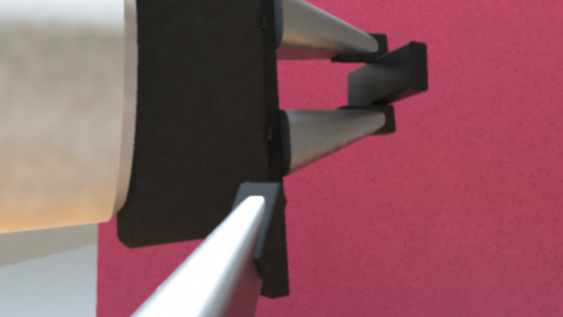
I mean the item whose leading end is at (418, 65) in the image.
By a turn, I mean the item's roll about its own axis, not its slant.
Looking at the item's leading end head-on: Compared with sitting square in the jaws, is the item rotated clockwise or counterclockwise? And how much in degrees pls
5° clockwise

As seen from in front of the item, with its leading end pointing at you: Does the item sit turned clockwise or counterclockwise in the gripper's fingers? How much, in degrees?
5° clockwise
